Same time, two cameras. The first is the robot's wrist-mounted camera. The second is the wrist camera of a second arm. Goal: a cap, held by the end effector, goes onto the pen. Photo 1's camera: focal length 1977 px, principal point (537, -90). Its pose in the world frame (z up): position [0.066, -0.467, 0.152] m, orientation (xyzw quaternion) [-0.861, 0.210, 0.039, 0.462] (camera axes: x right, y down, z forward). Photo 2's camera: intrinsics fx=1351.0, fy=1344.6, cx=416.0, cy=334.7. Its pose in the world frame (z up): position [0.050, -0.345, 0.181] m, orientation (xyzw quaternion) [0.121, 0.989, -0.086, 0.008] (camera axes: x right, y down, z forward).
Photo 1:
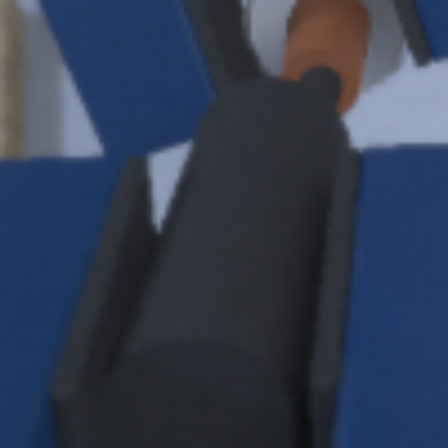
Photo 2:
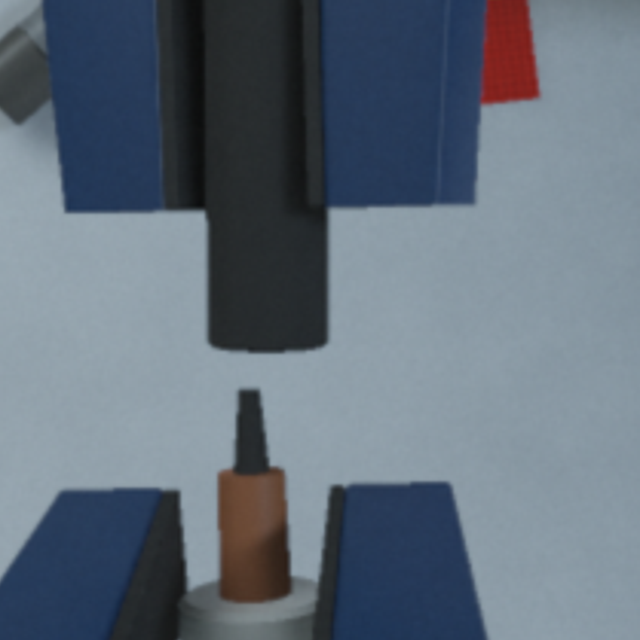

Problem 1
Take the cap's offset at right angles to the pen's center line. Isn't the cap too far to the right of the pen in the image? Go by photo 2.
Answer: Yes
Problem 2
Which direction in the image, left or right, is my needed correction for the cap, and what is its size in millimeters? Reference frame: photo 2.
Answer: Left, 2 mm
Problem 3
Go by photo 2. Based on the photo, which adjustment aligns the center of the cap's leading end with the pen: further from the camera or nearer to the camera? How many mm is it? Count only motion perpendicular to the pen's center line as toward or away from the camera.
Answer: 2 mm further
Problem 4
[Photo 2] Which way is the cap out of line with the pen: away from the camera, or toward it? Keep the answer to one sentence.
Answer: It is out of line toward the camera.
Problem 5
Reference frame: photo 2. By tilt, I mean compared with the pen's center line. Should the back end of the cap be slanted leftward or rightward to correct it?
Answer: It should be slanted leftward.
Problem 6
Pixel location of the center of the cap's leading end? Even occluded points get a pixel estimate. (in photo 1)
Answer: (274, 146)
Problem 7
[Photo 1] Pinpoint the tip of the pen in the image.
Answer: (314, 130)
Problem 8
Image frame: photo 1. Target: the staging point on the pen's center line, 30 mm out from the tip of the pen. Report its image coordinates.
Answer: (276, 389)
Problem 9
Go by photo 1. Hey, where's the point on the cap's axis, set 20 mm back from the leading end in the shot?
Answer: (228, 306)
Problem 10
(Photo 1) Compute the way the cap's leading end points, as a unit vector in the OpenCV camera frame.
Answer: [0.00, -0.32, 0.95]
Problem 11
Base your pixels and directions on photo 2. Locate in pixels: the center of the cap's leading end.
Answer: (268, 345)
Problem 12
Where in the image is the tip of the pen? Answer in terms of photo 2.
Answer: (249, 389)
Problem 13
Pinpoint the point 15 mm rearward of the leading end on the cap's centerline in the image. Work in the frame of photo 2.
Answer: (268, 161)
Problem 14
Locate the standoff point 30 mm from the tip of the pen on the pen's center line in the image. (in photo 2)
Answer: (237, 24)
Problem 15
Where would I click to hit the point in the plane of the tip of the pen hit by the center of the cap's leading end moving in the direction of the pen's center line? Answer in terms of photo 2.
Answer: (269, 391)
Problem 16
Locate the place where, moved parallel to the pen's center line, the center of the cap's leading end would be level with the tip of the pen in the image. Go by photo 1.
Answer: (279, 119)
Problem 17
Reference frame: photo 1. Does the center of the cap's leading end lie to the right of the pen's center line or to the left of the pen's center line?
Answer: Left
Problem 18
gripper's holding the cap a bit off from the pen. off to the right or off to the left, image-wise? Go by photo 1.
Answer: to the left
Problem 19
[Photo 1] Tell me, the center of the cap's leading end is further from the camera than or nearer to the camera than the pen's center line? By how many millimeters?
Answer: 0 mm
